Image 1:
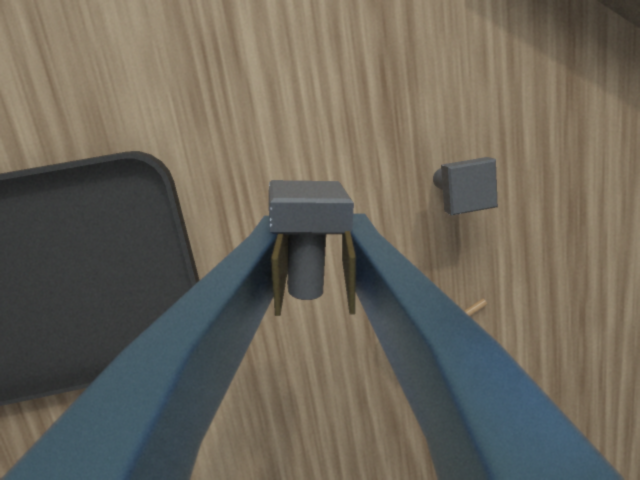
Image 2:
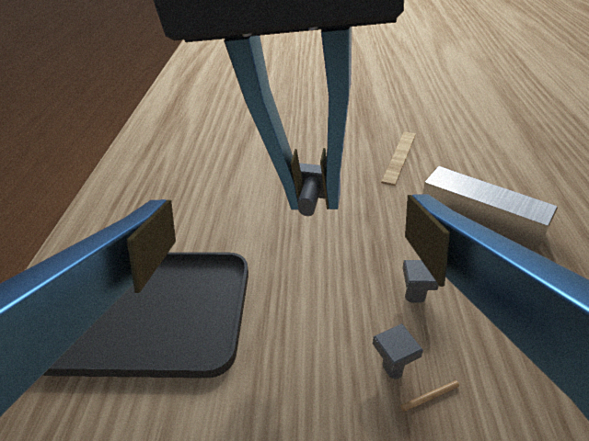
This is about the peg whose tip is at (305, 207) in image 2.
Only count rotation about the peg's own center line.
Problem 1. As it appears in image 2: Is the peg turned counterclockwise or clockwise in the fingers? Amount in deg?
clockwise, 7°

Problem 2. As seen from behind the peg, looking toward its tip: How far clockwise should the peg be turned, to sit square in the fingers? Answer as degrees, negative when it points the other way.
7

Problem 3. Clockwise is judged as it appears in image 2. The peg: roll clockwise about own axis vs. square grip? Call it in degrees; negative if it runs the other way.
7

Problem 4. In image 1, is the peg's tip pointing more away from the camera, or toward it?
away
